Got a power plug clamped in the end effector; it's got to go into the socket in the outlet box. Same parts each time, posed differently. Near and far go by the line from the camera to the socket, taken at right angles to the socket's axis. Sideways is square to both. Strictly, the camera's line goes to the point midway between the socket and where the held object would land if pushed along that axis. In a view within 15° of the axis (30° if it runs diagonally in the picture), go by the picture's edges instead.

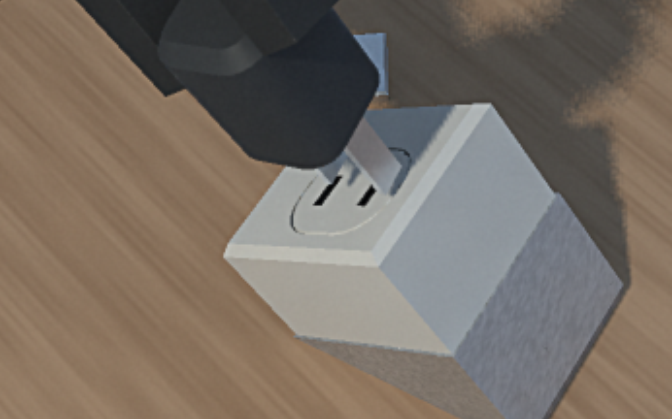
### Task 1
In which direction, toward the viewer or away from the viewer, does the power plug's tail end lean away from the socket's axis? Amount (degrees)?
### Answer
Toward, 16°
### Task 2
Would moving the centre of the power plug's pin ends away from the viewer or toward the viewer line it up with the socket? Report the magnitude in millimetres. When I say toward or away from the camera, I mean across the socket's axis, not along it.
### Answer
Away, 6 mm
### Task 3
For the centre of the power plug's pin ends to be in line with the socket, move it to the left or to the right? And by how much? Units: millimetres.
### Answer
Left, 4 mm

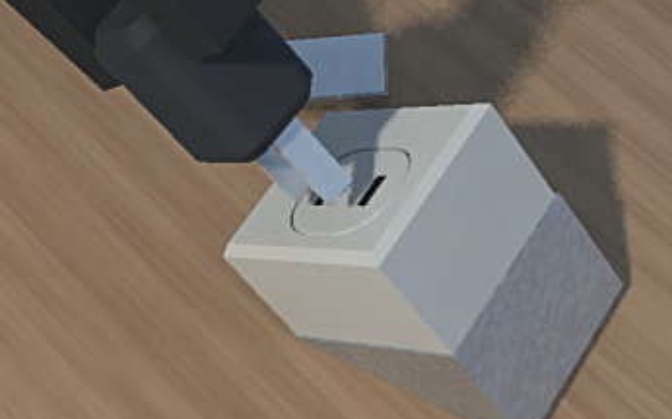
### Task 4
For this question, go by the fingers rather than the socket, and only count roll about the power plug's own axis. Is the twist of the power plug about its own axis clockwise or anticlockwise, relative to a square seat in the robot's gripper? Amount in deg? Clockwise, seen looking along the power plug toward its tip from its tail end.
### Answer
Clockwise, 7°
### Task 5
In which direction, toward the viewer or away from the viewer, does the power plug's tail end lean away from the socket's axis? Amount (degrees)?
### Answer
Away, 4°
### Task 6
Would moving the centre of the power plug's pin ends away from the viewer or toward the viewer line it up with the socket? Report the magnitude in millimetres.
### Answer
Away, 2 mm
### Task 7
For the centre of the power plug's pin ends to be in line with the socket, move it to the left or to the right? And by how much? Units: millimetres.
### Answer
Right, 4 mm

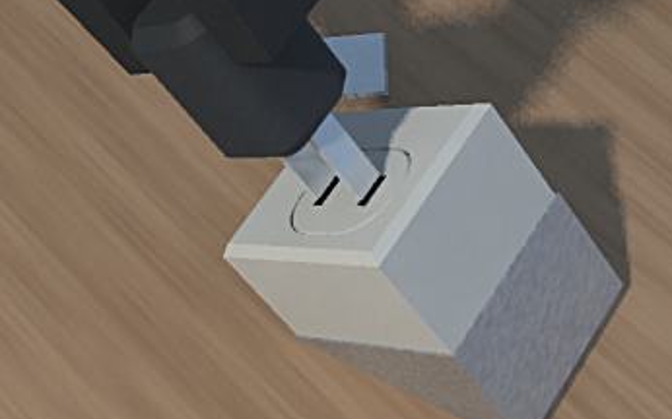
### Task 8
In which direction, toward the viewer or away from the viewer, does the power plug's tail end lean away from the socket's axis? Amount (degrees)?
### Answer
0°
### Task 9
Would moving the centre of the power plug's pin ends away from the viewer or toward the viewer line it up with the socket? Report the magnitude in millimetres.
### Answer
0 mm
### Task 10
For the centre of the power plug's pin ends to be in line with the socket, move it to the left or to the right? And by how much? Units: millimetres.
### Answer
0 mm

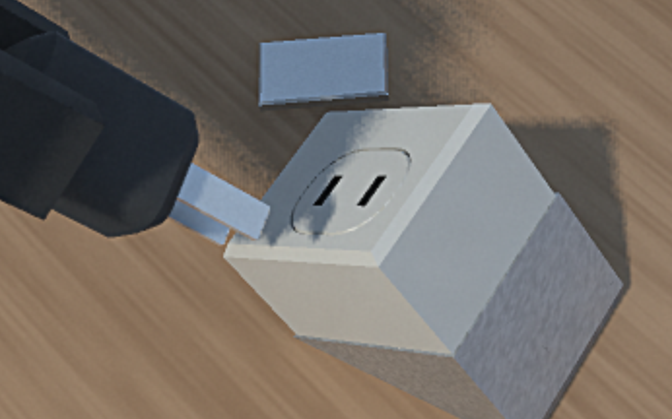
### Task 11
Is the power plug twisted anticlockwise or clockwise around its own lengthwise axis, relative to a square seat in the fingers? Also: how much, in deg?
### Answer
Anticlockwise, 32°
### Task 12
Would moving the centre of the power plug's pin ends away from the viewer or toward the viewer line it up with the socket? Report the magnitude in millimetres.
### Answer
Away, 11 mm
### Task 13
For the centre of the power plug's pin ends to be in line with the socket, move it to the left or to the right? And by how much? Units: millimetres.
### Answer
Right, 18 mm
